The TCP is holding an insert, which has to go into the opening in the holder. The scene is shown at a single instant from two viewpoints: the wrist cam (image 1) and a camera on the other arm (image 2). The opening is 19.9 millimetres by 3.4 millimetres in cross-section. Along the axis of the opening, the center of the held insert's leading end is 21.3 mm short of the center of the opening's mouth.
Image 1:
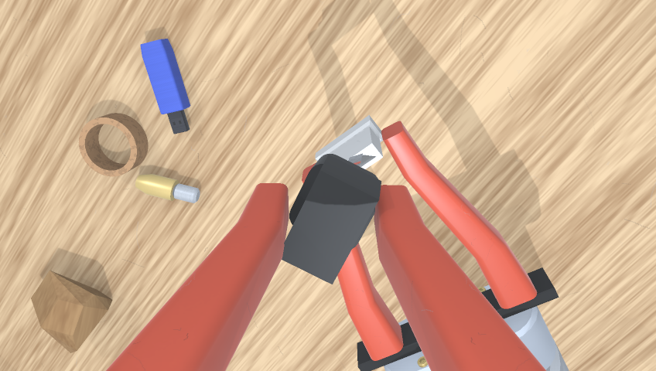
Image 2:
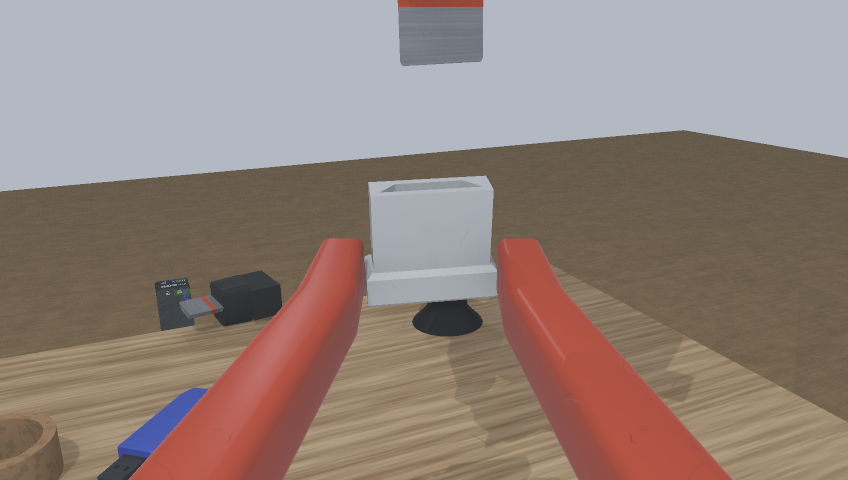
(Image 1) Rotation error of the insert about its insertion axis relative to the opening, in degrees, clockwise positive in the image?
-27

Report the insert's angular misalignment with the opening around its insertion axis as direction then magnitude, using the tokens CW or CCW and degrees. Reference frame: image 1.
CCW 27

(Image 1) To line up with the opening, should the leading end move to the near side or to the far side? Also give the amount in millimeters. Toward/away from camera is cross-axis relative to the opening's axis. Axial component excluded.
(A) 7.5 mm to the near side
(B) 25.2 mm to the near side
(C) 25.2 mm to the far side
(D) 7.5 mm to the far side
D

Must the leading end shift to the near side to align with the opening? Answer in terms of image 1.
no

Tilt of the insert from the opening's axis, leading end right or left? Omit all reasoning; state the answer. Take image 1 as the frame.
right

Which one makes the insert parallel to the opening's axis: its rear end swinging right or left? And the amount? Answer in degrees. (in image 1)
right, 6°

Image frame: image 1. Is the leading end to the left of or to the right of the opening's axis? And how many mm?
left, 2.0 mm

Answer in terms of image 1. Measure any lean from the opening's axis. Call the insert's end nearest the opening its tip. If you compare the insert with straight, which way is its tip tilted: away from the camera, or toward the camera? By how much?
Away from the camera, 10 degrees
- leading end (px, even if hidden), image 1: (345, 176)
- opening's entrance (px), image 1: (350, 168)
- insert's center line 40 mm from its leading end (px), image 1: (327, 225)
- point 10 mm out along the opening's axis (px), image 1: (351, 181)
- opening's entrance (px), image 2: (430, 185)
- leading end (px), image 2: (438, 63)
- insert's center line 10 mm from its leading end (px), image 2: (437, 6)
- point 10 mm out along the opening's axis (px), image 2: (430, 135)
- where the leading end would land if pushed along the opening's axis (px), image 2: (437, 170)
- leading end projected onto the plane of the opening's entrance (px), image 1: (344, 149)

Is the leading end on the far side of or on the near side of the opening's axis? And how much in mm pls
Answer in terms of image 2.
far side, 7.6 mm

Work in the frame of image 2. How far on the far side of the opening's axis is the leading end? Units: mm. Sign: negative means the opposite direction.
7.6

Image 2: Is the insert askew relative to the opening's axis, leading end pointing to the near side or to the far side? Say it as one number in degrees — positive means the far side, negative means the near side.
-11

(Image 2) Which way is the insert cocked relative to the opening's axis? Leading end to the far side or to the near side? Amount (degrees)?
near side, 11°
